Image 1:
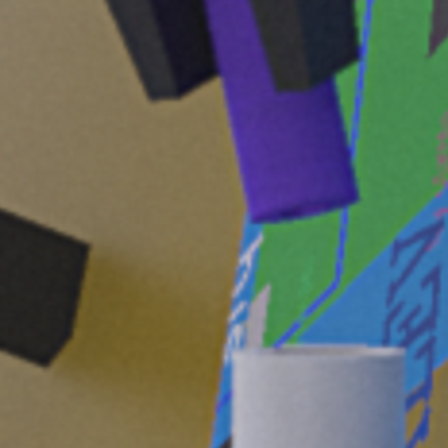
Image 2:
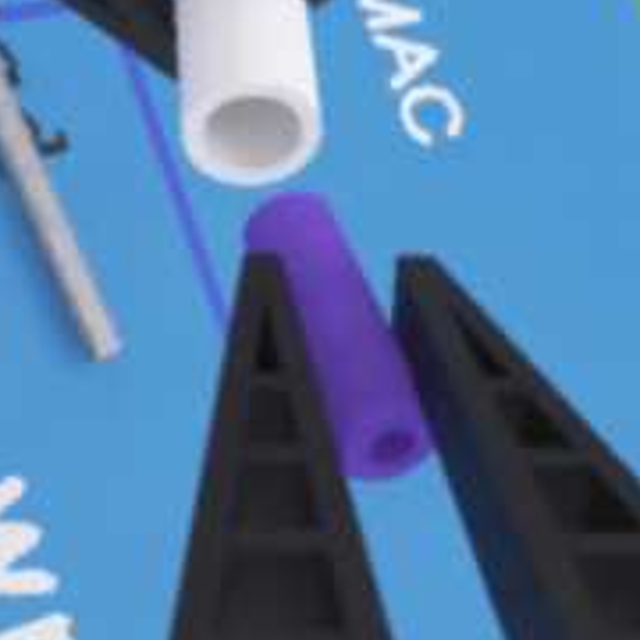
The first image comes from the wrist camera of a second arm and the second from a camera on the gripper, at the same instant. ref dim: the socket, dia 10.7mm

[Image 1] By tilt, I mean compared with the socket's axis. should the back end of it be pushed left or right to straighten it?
right
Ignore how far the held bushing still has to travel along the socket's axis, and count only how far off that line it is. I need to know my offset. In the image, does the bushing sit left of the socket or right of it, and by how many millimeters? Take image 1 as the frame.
Left of it, 1.1 mm
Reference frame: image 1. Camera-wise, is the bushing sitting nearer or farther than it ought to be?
farther
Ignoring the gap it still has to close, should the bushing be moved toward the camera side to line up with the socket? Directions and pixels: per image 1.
Yes
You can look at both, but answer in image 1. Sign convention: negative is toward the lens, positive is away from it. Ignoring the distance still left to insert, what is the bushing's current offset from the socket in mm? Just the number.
3.3
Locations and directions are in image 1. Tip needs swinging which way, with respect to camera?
Away from the camera.
